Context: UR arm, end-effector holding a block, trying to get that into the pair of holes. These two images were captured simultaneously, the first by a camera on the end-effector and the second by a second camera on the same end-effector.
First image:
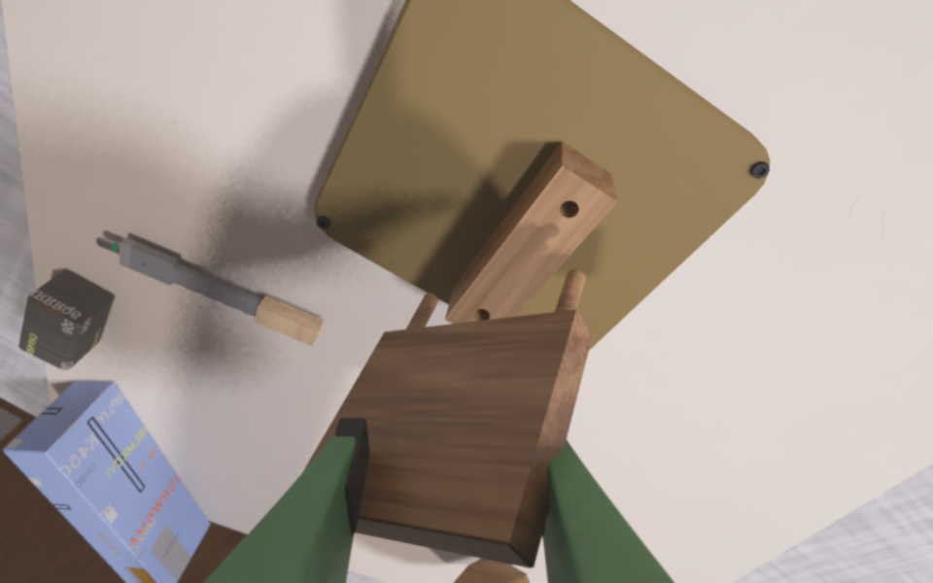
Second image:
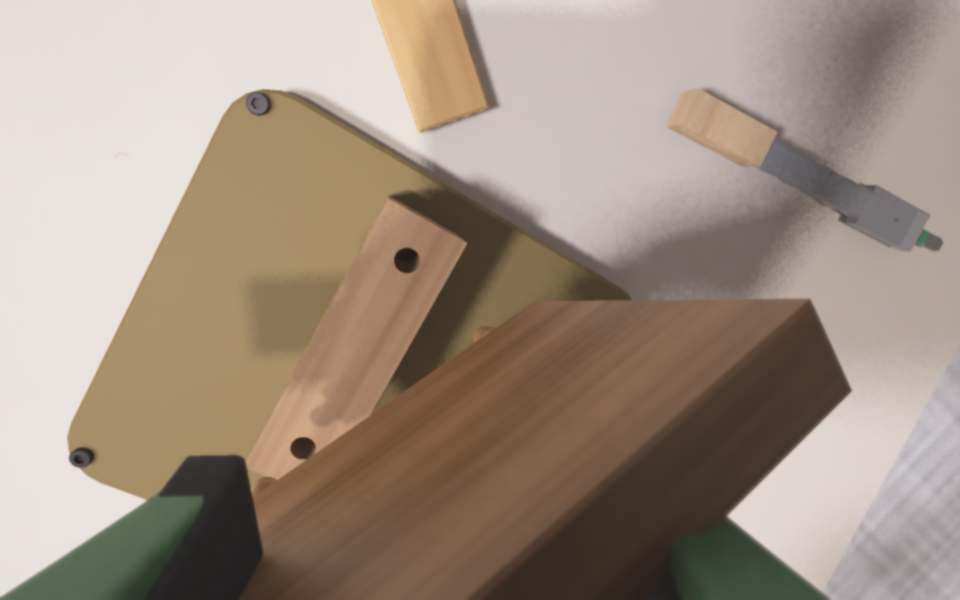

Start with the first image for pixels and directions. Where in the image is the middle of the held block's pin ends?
(497, 287)
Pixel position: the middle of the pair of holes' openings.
(522, 266)
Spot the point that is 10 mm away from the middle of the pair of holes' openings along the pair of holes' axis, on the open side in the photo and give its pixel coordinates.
(520, 286)
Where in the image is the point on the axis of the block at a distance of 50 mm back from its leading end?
(422, 459)
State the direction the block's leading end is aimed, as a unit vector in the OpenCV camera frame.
[0.34, -0.70, 0.62]
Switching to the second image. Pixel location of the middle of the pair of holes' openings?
(353, 356)
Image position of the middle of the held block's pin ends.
(382, 407)
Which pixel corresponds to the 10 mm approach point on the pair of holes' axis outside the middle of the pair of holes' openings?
(350, 373)
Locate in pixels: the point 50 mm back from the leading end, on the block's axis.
(489, 507)
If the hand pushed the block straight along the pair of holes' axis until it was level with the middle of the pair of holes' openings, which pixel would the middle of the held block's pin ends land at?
(383, 373)
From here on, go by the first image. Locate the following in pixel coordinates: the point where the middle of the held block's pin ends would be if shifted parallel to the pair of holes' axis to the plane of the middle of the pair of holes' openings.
(503, 253)
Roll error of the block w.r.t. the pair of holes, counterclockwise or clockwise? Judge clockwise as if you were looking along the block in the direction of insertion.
Clockwise
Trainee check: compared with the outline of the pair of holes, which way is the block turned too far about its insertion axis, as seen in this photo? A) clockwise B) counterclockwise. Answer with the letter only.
A
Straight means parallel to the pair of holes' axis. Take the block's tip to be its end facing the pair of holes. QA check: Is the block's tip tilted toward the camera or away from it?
The tip is tilted 13° toward the camera.
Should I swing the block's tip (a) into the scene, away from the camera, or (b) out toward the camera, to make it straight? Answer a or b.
a
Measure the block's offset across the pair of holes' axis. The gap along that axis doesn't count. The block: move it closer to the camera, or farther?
Farther
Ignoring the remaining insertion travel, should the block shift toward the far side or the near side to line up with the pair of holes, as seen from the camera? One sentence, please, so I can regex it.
It should shift toward the far side.
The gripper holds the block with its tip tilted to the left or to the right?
The tip is tilted to the right.
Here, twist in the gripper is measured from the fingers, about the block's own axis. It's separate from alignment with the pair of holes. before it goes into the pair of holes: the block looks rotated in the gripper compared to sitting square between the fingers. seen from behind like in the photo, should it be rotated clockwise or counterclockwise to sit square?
clockwise
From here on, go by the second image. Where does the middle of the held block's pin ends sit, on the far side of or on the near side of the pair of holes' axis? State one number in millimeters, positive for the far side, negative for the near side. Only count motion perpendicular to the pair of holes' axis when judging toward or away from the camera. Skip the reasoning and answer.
3
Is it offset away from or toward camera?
Away
